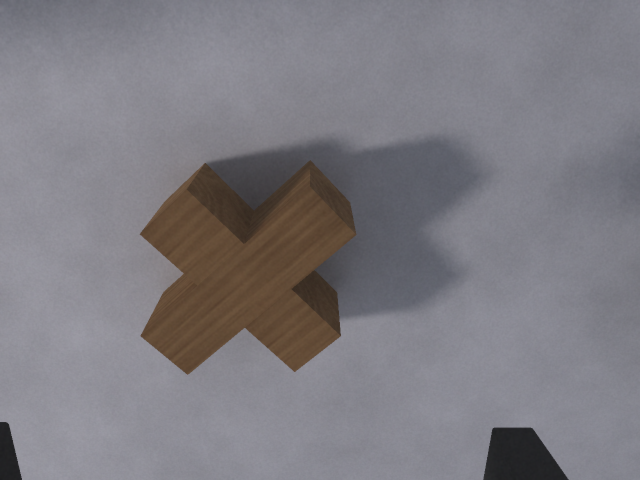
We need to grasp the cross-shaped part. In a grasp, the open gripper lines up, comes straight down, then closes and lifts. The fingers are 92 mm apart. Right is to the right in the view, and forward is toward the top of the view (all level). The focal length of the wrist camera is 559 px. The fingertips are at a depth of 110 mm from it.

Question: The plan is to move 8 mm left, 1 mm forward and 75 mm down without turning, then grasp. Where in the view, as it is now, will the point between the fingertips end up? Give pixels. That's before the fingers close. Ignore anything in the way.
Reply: (249, 285)

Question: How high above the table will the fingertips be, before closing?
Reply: 26 mm

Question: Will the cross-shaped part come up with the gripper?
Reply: Yes.

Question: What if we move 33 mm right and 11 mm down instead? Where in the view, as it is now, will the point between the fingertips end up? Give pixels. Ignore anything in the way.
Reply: (412, 423)

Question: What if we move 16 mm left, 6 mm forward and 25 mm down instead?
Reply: (195, 365)
